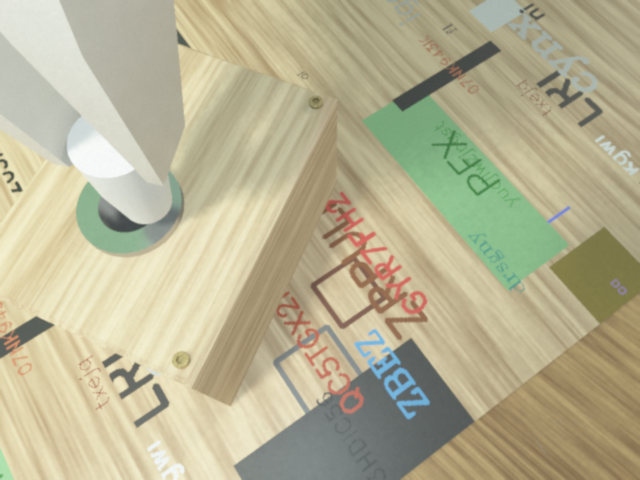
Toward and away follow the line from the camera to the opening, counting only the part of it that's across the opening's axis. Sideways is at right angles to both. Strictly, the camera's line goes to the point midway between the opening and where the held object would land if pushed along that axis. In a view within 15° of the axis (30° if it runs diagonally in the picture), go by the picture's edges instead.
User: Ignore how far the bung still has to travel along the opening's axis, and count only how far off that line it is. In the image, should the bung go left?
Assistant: Yes
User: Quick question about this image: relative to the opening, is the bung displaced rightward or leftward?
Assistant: It's displaced rightward.
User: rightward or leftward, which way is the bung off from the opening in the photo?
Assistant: rightward
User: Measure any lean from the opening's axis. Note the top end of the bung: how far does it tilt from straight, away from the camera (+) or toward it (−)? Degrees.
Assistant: -3°
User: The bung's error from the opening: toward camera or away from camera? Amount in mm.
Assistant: Toward camera, 8.1 mm.
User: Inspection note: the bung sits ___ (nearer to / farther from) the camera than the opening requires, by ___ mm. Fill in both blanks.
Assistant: Nearer to, 8.1 mm
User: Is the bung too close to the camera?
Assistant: Yes.
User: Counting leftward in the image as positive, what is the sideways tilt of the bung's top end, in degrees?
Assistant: -2°
